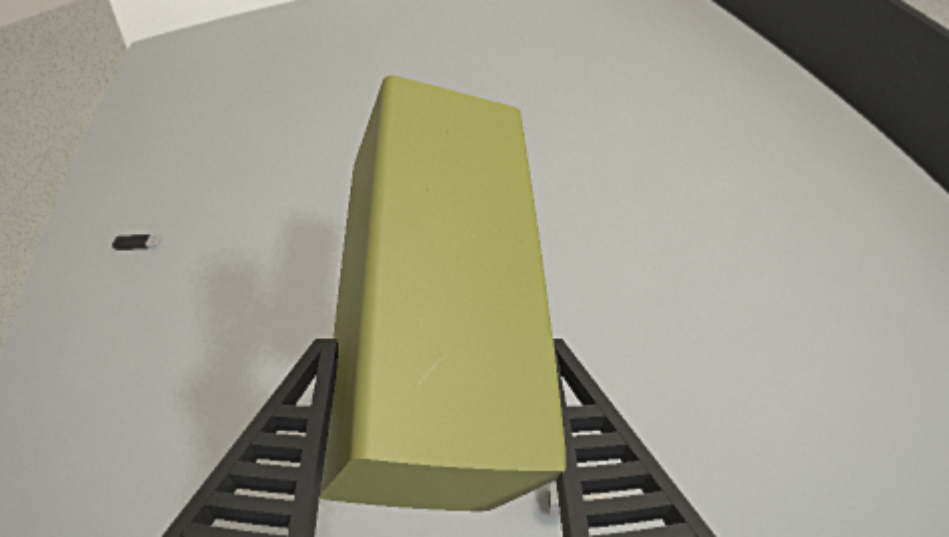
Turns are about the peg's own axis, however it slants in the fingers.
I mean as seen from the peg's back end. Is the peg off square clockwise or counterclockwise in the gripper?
clockwise
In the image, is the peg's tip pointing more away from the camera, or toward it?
away
